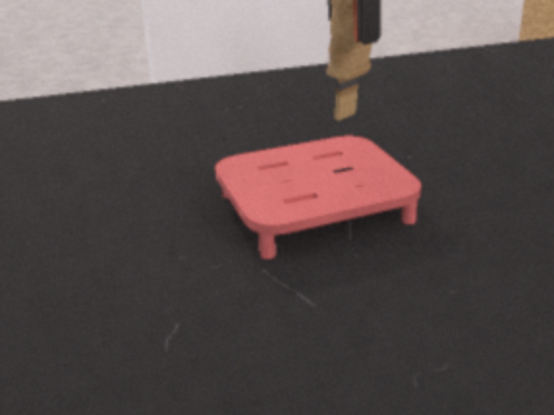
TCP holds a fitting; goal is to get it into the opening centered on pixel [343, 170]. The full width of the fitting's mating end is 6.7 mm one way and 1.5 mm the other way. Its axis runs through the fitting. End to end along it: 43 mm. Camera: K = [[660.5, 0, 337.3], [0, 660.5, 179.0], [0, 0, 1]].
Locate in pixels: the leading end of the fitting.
(345, 116)
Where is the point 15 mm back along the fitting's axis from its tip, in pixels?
(349, 66)
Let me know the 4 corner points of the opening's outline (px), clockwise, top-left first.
(333, 170), (350, 167), (352, 169), (335, 172)
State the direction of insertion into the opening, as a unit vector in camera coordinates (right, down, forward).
[-0.01, 0.89, 0.46]
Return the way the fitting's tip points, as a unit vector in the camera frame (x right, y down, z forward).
[-0.07, 0.82, 0.57]
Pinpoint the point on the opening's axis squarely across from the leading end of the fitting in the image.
(344, 56)
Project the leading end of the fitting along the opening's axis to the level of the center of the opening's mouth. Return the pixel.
(343, 250)
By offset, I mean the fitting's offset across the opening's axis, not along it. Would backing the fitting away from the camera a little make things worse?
No
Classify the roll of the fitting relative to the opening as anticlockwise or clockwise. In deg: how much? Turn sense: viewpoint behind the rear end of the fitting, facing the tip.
Can't tell exactly from this view: somewhere between 14° anticlockwise and 51° anticlockwise. A closer look or another angle would help.
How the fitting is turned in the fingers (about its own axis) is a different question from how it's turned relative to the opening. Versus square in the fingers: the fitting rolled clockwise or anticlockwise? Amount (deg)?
Hard to tell from this view: somewhere between 0° and 38° anticlockwise. I'd look again from closer, or from another side.
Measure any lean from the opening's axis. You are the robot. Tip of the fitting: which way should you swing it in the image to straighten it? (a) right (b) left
a
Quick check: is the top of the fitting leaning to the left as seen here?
No.
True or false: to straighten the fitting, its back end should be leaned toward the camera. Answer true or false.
false
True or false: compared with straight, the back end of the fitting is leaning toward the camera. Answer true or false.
true
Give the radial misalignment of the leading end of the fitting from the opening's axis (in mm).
55.7
